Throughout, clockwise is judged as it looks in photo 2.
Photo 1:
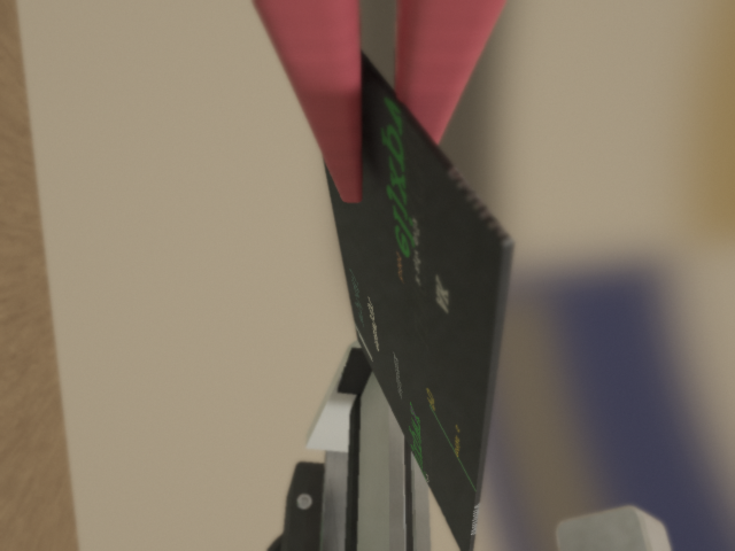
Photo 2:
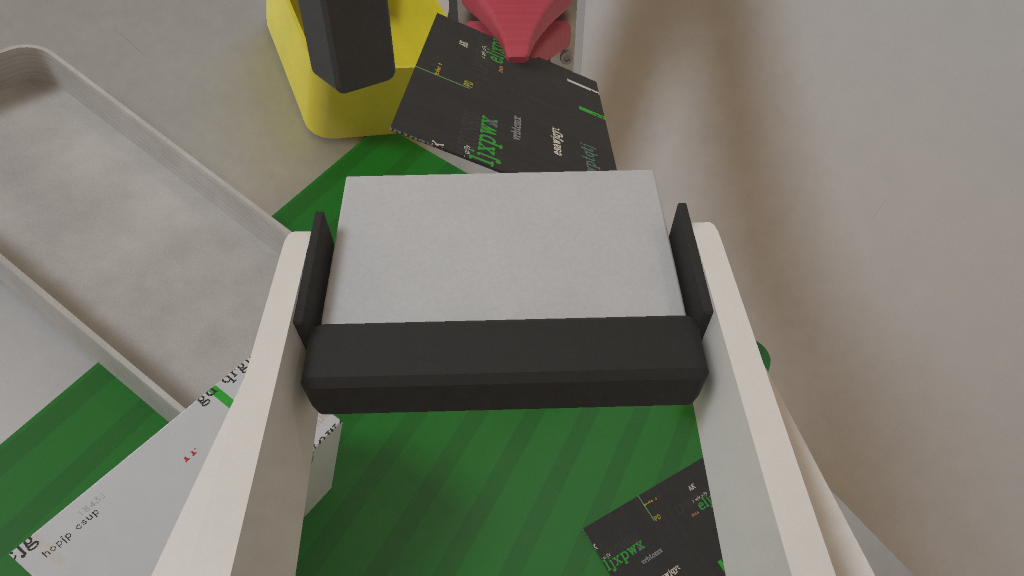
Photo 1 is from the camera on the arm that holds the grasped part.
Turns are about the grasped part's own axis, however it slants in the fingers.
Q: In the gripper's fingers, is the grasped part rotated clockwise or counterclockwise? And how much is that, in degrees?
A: clockwise, 23 degrees
